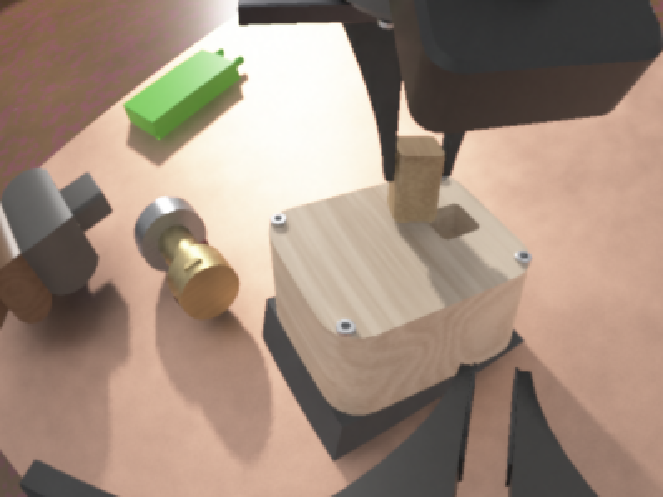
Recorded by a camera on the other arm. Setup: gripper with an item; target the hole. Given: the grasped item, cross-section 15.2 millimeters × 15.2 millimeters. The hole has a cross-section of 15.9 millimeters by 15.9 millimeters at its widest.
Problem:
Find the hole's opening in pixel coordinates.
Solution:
[451, 221]

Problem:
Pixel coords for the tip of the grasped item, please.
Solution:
[411, 210]

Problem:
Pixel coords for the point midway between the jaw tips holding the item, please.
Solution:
[416, 175]

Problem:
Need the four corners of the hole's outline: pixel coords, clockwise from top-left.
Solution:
[420, 214], [457, 202], [482, 228], [444, 241]

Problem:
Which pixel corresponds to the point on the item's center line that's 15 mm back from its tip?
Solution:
[415, 172]

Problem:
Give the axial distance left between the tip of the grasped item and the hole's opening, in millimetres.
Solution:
1.3

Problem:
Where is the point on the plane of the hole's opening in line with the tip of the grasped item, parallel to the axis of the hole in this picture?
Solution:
[410, 213]

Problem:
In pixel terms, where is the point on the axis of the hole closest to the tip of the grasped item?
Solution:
[451, 218]

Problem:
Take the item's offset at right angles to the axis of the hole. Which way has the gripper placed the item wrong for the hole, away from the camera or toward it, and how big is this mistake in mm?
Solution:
Away from the camera, 1.5 mm.

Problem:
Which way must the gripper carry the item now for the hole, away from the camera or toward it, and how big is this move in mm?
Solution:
Toward the camera, 1.5 mm.

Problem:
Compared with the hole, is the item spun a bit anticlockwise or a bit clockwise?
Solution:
clockwise

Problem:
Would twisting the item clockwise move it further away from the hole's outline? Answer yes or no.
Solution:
Yes

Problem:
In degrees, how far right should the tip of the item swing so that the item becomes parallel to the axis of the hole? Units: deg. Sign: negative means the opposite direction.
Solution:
0

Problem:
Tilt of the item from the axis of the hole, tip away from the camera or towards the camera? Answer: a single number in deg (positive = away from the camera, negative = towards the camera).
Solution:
-7

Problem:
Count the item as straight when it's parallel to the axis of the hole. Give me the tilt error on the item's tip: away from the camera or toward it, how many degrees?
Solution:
Toward the camera, 7°

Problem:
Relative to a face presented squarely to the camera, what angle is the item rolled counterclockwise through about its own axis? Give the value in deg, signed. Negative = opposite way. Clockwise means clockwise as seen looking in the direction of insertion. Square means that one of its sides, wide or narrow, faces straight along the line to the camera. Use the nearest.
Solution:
16

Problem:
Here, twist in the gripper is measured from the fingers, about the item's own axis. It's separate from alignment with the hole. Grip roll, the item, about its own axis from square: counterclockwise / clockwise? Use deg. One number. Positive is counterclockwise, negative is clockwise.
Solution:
1
